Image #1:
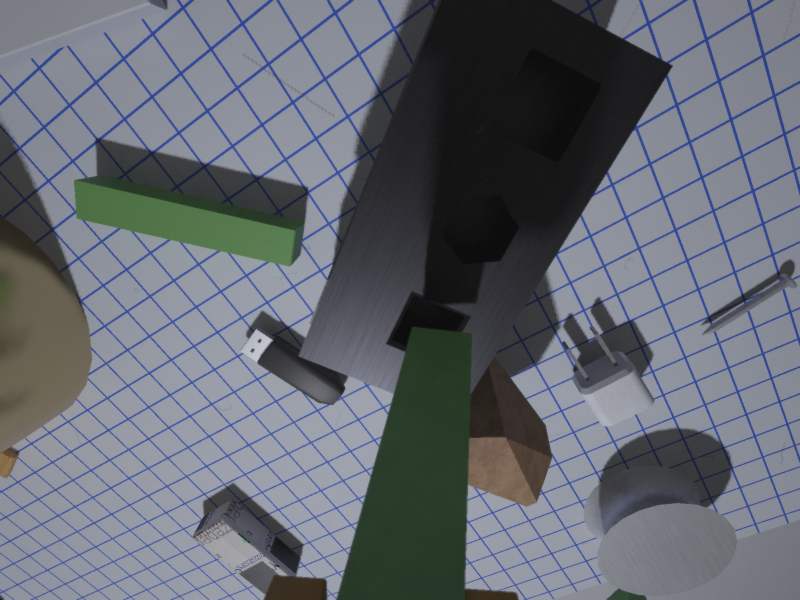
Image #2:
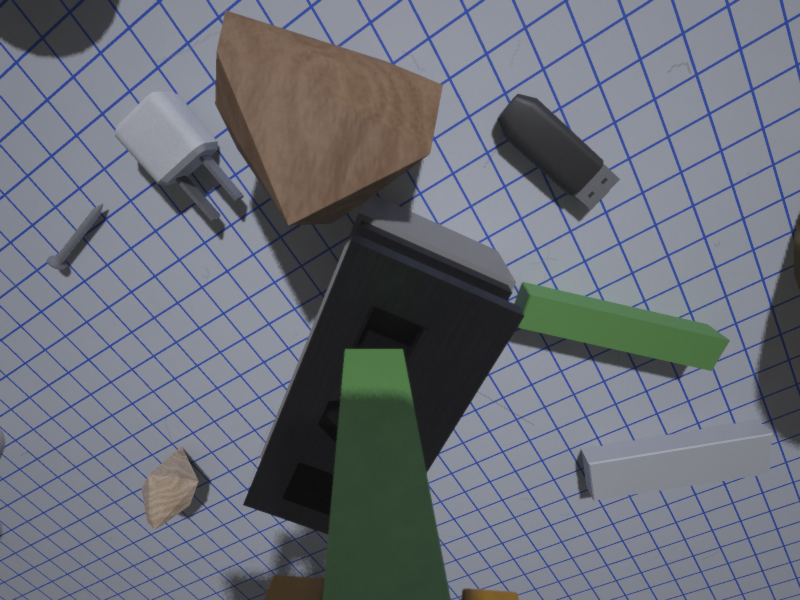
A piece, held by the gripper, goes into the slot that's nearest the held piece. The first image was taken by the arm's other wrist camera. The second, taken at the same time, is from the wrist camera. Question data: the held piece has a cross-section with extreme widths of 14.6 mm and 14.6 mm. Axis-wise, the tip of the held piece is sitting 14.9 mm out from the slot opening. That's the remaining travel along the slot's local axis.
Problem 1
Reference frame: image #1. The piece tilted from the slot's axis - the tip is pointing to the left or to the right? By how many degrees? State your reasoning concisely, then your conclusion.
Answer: Tip at (439, 354)
50 mm back along its center line: (413, 535)
If it were straight, that would be at (454, 527)
The difference has a component of 42.2 px to the left
At about 6.8 px/mm, that's 42.2 / 6.8 = 6.2 mm
Its tail end leans asin(6.2 / 50) = 7° that way, so its tip points to the right
Answer: Right, 7°
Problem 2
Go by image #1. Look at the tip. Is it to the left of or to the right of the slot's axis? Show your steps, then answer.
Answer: Tip at (439, 354), slot at (427, 330)
Gap along the axis ≈ 14.9 mm
Pushed straight in, it lands at (437, 327)
Its miss has a component of 10.0 px to the right
Scale that way ≈ 3.53 px/mm
Offset = 10.0 / 3.53 = 2.8 mm
Answer: Right
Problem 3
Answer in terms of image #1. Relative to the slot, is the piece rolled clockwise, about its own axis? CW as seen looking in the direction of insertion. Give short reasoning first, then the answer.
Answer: Across its tip, its midline runs from (413, 351) to (467, 357)
Matched to the slot, that would run from (415, 342) to (464, 365)
So it's rolled about 22° anticlockwise
Answer: No
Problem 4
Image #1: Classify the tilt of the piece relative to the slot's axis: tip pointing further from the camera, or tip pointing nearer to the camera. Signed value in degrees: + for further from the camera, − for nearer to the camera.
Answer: -2
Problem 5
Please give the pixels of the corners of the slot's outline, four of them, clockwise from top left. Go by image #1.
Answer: (413, 296), (465, 318), (440, 362), (391, 342)
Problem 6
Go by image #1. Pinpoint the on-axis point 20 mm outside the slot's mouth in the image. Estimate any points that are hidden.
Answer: (429, 367)
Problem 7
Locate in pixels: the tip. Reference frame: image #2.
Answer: (373, 373)
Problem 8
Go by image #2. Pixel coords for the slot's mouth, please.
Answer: (387, 342)
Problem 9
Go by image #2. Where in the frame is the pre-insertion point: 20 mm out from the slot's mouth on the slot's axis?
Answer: (382, 381)
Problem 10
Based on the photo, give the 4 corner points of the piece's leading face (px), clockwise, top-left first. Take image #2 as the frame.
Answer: (346, 349), (400, 349), (398, 396), (347, 396)
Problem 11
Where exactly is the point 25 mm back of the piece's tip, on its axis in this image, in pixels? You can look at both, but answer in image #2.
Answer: (376, 434)
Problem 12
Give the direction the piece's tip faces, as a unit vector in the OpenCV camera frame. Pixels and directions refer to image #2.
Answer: [-0.08, -0.34, 0.94]
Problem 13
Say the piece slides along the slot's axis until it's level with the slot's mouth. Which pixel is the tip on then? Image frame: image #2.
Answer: (378, 345)
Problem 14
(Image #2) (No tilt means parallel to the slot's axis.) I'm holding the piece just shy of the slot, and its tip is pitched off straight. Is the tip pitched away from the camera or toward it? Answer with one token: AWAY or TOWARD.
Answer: AWAY
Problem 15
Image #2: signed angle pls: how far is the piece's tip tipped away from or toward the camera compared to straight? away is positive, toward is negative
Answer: +4°
